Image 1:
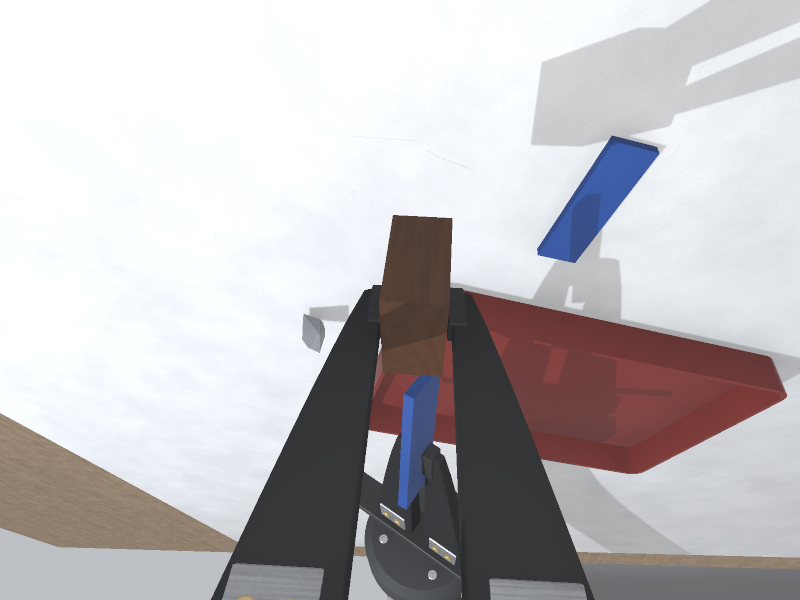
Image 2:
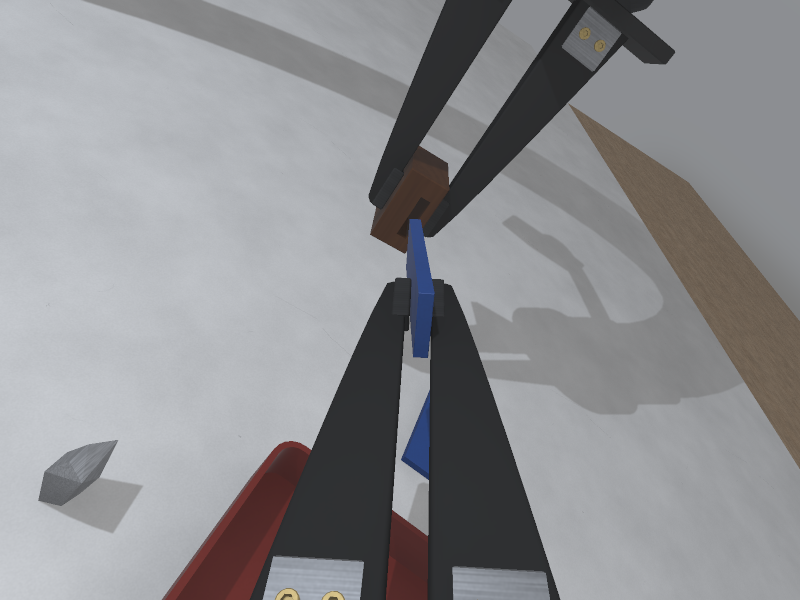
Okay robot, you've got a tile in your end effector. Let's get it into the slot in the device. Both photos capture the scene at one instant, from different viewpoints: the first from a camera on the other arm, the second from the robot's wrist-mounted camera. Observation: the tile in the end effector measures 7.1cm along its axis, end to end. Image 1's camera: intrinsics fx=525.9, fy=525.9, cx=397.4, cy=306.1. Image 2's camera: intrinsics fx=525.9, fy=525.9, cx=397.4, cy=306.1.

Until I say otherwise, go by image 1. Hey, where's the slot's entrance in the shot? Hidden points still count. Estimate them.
(425, 328)
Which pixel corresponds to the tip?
(422, 379)
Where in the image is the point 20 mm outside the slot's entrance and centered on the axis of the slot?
(423, 364)
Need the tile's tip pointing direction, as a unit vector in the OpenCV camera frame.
[0.03, -0.79, -0.61]
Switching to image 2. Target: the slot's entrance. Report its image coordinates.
(413, 218)
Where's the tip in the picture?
(413, 243)
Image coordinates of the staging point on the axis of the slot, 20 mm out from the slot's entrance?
(411, 239)
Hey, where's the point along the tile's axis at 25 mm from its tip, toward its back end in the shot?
(416, 266)
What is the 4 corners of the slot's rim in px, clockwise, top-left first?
(421, 197), (430, 202), (405, 238), (396, 233)
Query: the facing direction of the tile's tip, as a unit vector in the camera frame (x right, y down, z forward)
[-0.01, -0.43, 0.90]
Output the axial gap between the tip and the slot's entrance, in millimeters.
26.8 mm
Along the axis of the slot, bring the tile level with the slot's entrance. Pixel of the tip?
(415, 215)
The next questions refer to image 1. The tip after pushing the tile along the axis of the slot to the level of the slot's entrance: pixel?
(425, 333)
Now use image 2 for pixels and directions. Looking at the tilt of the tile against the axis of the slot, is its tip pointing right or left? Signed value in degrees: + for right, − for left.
-4
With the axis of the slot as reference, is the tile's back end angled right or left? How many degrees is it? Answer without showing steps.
right, 4°
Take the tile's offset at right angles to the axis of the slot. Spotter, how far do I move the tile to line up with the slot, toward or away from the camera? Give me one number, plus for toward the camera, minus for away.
-1.8 mm
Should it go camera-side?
No.
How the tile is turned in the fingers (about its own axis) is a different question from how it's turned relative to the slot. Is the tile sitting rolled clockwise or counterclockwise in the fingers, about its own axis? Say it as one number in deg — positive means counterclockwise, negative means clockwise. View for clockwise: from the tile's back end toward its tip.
-2
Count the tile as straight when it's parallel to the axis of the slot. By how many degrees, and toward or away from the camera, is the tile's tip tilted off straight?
10 degrees, away from the camera.
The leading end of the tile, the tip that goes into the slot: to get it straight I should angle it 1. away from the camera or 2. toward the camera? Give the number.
2
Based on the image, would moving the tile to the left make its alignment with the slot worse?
No
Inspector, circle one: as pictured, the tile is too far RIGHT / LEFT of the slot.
Right
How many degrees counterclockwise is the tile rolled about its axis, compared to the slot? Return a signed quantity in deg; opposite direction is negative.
27
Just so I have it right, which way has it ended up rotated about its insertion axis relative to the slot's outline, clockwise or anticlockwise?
Anticlockwise
